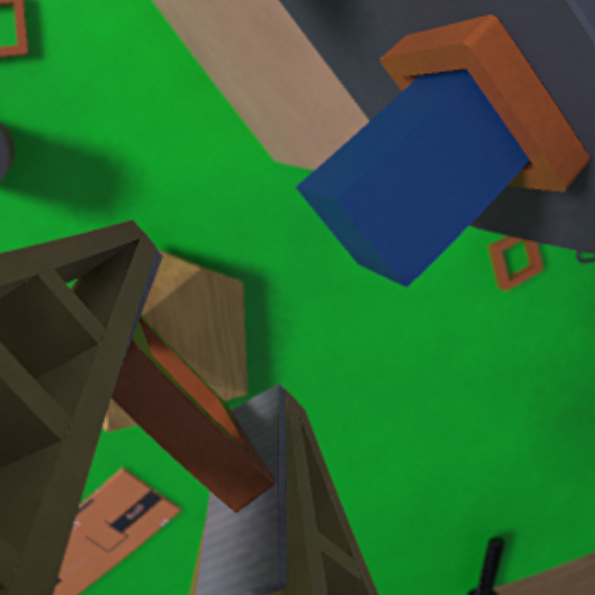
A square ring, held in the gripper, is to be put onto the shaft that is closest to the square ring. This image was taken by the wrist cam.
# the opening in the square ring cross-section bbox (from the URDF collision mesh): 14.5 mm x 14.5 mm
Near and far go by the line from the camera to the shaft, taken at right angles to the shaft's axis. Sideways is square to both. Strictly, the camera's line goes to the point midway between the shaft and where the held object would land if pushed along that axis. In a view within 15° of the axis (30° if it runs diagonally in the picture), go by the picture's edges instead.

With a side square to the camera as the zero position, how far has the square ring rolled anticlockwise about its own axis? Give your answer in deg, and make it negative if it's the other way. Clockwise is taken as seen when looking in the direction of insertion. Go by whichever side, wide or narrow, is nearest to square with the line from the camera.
-23
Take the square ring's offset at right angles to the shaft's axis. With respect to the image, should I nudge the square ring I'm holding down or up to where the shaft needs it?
up
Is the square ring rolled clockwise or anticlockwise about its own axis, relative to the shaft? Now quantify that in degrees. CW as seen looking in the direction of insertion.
0 deg
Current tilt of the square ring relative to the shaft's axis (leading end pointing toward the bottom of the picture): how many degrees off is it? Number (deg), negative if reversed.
0
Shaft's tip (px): (348, 235)
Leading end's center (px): (188, 379)
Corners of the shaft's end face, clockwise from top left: (295, 186), (335, 199), (406, 287), (358, 264)
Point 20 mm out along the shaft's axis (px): (203, 357)
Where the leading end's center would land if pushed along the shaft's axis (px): (353, 240)
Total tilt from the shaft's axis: 0 deg
